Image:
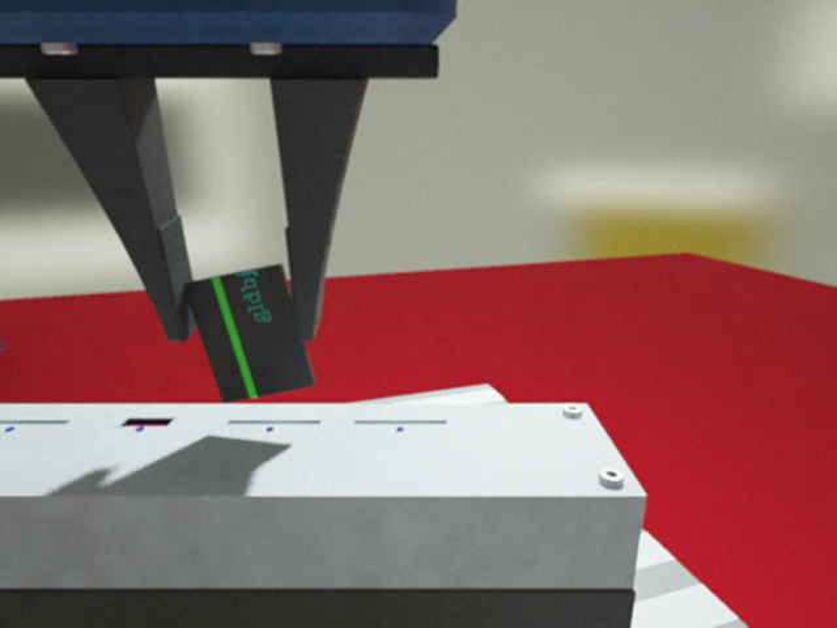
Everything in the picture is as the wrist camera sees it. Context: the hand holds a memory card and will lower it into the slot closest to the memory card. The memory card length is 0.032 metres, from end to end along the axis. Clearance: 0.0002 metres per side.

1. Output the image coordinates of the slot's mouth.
(274, 422)
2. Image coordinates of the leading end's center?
(269, 393)
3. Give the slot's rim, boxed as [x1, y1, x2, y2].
[225, 420, 321, 424]
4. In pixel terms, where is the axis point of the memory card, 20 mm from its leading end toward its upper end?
(247, 320)
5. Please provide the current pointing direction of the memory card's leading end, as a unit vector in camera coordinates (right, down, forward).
[0.20, 0.94, 0.29]
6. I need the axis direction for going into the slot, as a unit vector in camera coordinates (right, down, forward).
[0.00, 0.96, 0.29]
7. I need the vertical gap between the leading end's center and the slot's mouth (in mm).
8.8
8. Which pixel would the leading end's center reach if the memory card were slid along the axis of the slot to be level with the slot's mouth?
(272, 424)
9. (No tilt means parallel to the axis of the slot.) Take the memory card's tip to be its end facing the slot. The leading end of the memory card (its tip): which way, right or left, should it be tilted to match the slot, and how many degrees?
Left, 11°
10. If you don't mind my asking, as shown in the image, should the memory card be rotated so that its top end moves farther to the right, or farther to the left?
Its top end should move 11° farther to the right.
